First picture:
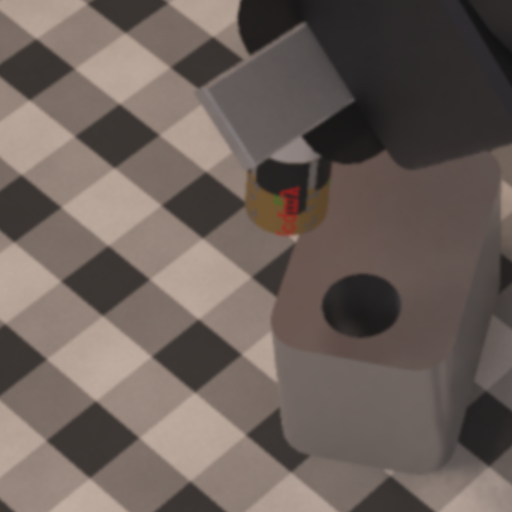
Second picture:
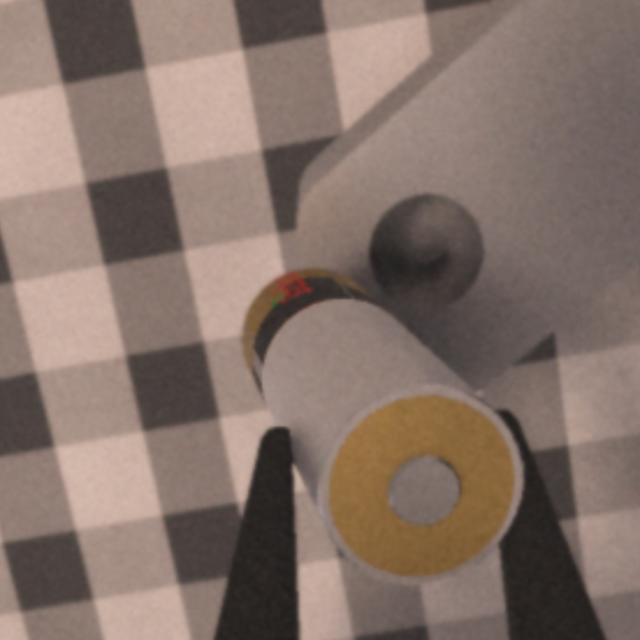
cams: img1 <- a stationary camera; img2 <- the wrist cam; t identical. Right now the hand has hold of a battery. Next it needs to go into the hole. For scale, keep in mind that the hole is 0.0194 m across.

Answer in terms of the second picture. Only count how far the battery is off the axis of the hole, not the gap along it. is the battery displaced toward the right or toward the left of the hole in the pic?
toward the left
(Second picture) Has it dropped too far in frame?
Yes
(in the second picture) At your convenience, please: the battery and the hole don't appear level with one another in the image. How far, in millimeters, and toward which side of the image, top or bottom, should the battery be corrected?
Toward the top, 2 mm
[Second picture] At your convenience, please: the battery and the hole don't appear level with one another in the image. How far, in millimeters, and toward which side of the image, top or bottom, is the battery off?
Toward the bottom, 2 mm
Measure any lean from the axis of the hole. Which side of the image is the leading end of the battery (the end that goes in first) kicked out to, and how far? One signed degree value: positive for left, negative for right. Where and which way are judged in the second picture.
9°
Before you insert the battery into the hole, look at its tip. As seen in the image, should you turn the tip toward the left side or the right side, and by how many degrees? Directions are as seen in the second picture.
The right side, 9 degrees
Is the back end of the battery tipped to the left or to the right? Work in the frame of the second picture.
right
